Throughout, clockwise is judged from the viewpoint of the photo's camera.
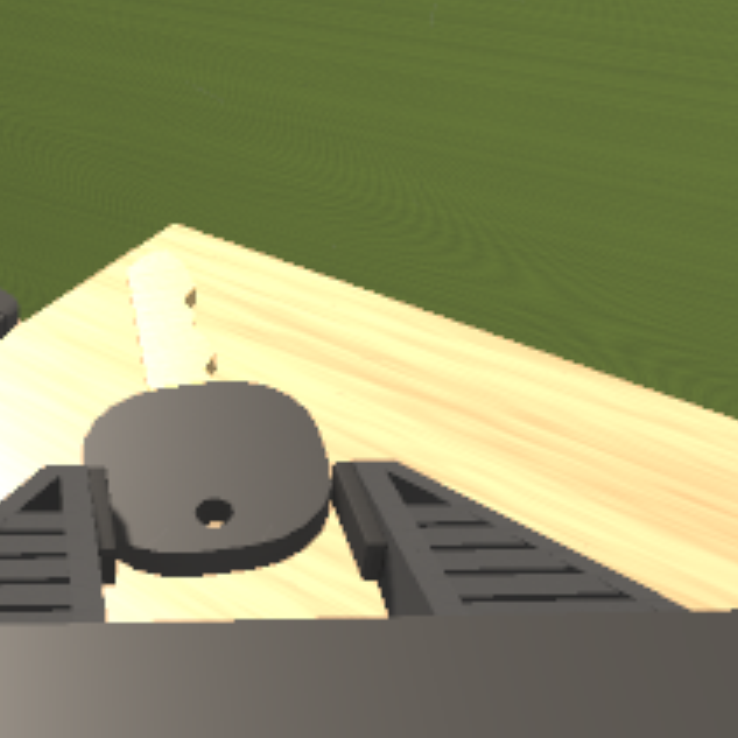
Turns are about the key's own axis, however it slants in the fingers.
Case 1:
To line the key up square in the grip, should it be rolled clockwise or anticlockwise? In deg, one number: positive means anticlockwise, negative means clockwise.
-7.5
